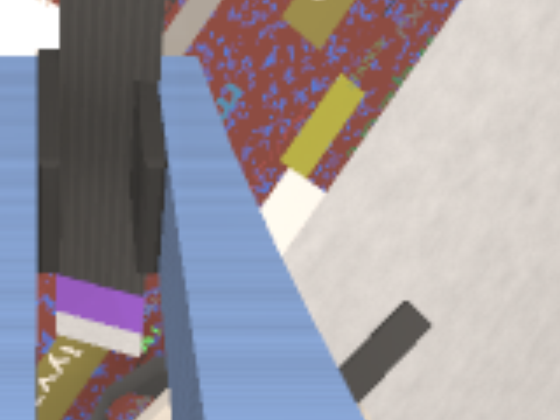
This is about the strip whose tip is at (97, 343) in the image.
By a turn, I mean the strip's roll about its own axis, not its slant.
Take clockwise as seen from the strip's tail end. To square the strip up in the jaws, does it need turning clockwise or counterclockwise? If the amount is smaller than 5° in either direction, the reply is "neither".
Counterclockwise

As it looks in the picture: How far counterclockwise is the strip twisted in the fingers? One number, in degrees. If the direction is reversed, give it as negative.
-19.5
